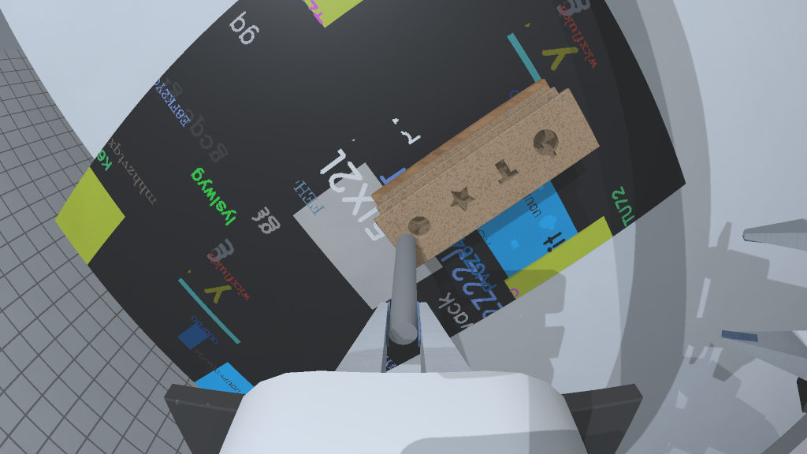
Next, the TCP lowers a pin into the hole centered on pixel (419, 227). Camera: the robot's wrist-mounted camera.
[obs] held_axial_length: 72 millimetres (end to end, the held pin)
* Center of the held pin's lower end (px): (406, 242)
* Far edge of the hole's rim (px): (420, 236)
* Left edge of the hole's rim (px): (409, 227)
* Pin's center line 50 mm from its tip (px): (404, 297)
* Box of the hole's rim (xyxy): [409, 217, 430, 236]
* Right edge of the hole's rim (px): (430, 226)
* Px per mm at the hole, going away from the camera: 1.9
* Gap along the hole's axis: 5 mm
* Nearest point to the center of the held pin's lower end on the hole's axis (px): (420, 231)

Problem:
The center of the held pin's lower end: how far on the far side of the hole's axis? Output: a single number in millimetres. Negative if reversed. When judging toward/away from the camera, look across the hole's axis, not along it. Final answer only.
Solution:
+5

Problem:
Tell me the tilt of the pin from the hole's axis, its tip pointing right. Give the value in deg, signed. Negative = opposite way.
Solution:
+1

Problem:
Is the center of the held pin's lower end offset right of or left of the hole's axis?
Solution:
Left

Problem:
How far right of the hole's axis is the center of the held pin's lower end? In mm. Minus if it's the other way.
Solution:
-7
